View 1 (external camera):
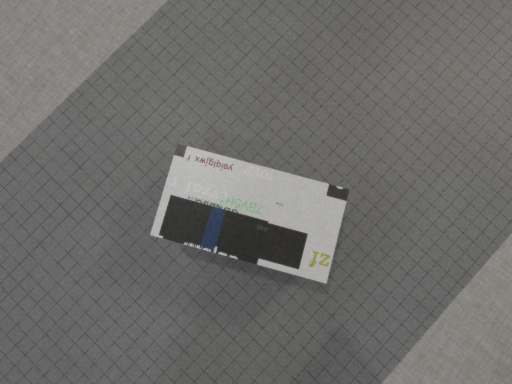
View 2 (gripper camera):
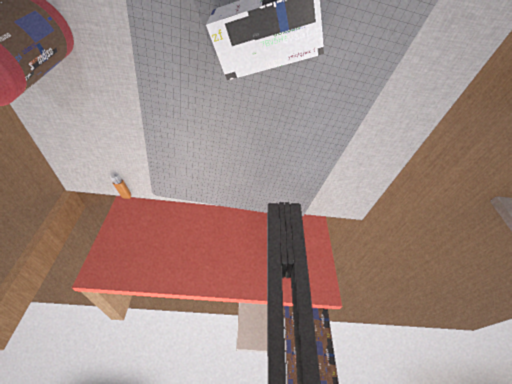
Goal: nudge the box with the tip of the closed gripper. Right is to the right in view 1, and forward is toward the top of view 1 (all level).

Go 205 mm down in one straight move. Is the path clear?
No
